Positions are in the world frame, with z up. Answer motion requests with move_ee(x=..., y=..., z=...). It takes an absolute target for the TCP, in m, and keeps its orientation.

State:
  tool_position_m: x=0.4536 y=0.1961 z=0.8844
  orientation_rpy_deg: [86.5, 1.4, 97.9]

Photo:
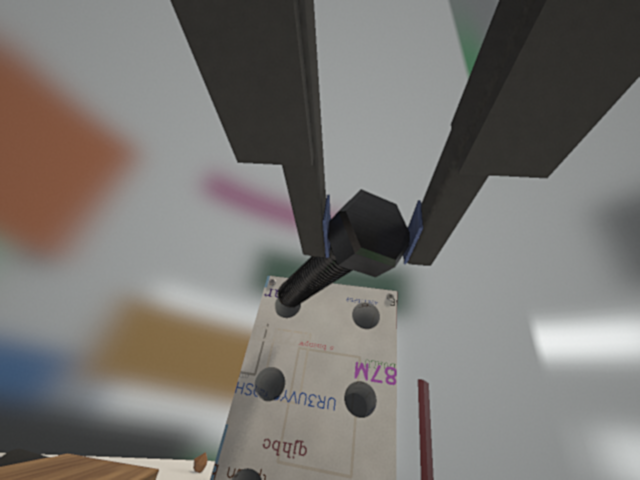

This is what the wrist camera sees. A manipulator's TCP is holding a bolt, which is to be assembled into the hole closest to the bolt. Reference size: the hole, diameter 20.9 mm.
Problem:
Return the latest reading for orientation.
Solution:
[86.5, 1.4, 97.9]
